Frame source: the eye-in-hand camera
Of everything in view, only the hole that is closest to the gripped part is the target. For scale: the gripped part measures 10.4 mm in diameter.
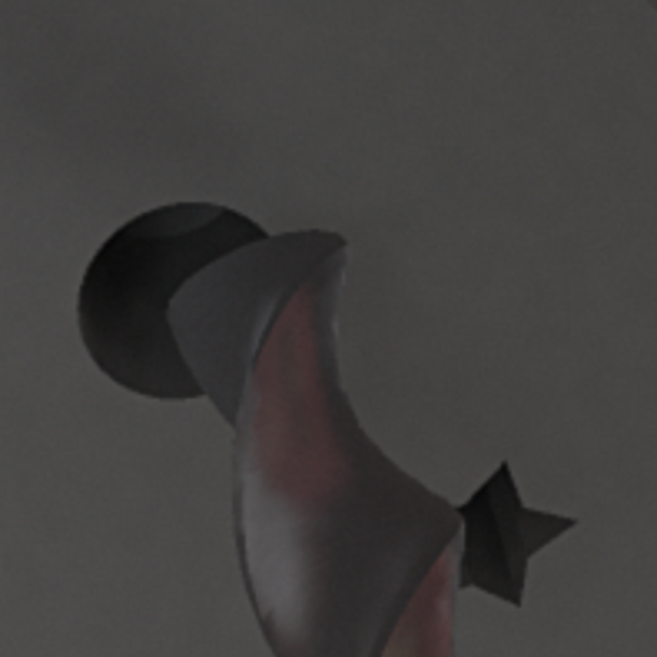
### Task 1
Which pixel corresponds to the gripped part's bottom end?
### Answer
(257, 281)
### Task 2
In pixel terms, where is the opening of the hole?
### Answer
(182, 304)
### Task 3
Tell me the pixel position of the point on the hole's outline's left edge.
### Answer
(79, 327)
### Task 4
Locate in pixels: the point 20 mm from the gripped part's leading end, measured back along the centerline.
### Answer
(328, 484)
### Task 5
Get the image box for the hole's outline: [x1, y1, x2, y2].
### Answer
[77, 201, 288, 399]
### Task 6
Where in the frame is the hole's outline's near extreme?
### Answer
(166, 205)
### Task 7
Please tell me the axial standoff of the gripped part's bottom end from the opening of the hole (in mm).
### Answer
5
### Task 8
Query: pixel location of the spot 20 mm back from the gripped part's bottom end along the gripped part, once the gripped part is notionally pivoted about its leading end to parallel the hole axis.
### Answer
(292, 479)
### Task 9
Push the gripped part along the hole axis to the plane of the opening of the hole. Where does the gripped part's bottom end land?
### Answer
(250, 242)
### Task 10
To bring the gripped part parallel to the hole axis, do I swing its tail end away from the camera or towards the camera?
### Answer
Towards
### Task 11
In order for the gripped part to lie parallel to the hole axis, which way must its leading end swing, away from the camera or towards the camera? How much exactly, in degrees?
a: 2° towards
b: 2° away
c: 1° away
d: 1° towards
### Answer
b
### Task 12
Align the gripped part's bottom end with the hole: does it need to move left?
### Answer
Yes
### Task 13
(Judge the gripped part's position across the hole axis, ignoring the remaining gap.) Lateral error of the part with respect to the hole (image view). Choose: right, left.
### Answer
Right
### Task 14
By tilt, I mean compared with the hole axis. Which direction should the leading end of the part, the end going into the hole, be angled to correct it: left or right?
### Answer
right
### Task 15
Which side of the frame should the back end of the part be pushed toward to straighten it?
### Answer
Left
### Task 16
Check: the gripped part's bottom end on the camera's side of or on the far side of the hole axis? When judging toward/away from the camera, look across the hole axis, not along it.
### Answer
Camera's side
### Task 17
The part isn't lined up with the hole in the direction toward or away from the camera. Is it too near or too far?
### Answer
Too near
